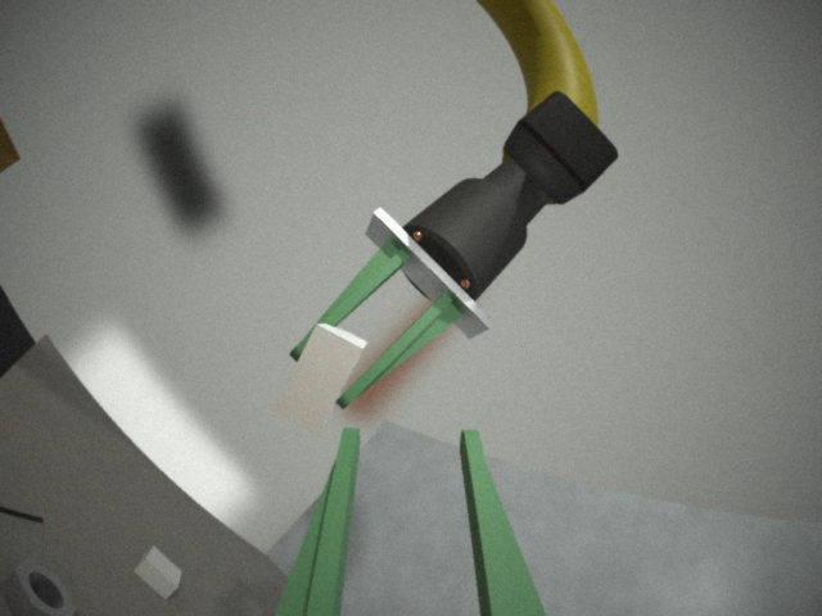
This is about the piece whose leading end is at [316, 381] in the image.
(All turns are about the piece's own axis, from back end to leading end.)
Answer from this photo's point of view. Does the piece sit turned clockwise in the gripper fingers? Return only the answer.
No
